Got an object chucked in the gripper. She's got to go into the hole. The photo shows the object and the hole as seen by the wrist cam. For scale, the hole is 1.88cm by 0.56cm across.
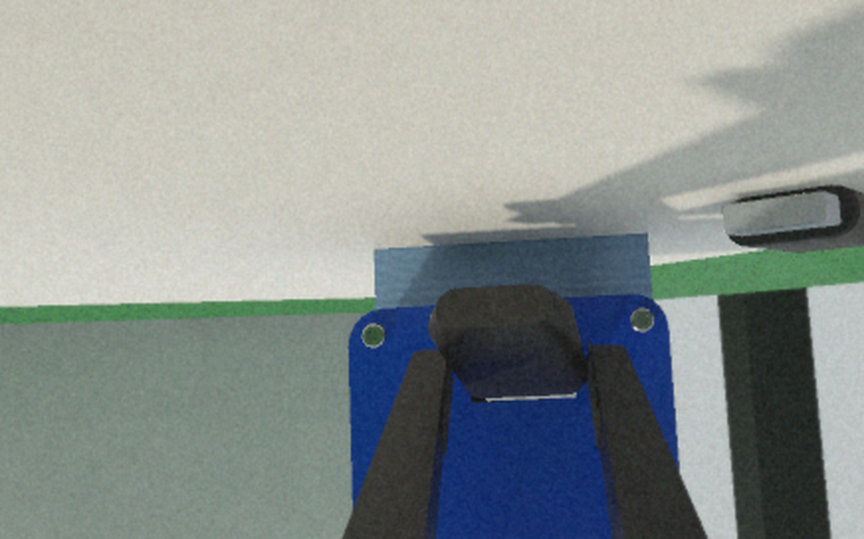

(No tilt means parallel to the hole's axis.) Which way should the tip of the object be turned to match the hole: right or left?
Left
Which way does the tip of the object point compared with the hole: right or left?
Right
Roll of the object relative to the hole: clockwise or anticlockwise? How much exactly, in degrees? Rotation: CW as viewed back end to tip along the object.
2 degrees clockwise
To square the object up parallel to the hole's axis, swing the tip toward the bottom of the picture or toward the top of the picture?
Up
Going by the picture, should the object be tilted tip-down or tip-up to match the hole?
tip-up
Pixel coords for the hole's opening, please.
[516, 386]
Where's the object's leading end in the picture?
[531, 386]
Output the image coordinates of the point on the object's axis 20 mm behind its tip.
[514, 351]
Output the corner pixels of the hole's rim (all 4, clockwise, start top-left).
[469, 375], [561, 370], [563, 397], [471, 403]
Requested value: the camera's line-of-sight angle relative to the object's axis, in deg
20
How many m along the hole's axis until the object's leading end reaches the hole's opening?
Unclear from nearly end-on: about 0.0000 to 0.0060 m. A look from the side would settle it.
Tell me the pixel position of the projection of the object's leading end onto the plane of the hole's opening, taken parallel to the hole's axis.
[531, 386]
